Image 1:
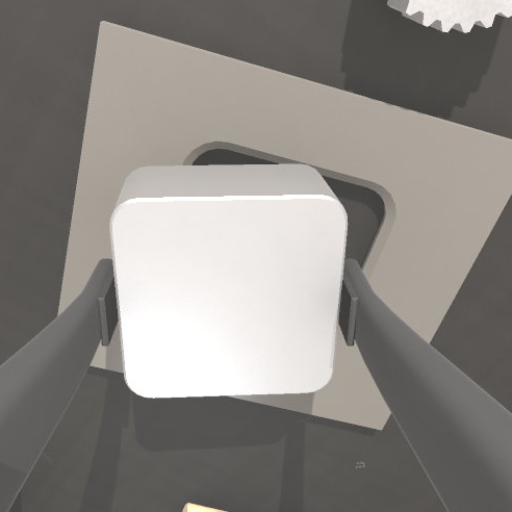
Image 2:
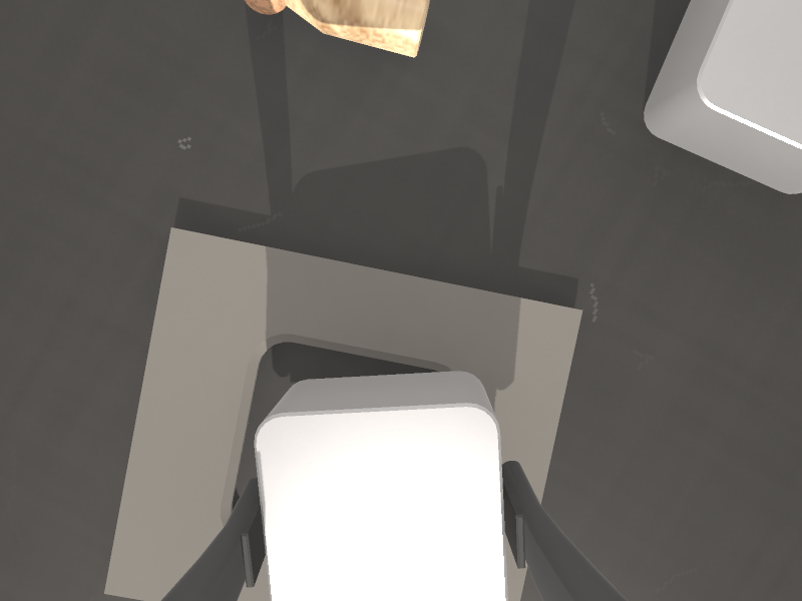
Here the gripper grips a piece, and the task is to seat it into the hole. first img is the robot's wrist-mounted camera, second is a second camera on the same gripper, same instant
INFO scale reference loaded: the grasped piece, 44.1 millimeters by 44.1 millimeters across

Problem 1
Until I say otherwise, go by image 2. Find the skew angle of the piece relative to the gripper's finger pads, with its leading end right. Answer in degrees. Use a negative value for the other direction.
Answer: 3

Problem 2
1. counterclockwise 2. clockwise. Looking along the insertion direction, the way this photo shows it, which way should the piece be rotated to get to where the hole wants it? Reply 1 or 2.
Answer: 2

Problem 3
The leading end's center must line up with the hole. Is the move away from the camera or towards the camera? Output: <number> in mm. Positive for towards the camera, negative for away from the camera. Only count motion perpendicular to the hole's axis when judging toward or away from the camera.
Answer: 1

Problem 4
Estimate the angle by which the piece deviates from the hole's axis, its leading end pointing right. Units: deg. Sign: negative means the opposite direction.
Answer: 3

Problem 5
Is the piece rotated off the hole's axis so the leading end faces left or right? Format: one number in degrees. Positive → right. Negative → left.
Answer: 3

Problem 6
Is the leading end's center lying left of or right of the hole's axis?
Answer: Right

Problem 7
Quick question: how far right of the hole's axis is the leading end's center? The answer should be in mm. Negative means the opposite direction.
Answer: 11

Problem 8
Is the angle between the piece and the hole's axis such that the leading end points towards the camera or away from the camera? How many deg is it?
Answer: Towards, 5 deg

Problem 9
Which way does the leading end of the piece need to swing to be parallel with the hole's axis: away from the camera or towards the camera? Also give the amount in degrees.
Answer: Away, 5 deg
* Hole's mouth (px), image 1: [267, 260]
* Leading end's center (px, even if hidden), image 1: [224, 258]
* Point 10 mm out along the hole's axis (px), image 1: [269, 281]
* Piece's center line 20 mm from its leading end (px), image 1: [229, 297]
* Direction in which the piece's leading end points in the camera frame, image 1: [-0.05, -0.44, 0.89]
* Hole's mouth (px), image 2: [343, 456]
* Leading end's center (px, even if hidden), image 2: [389, 471]
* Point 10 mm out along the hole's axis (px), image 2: [340, 471]
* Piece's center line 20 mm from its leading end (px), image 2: [383, 516]
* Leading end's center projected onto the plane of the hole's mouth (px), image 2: [389, 464]
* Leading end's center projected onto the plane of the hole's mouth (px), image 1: [225, 250]

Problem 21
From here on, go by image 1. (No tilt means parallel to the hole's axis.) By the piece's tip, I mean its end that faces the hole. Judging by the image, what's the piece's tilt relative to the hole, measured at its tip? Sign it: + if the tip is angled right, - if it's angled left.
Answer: -4°

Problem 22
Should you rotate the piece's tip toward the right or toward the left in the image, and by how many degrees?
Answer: Toward the right, 4°
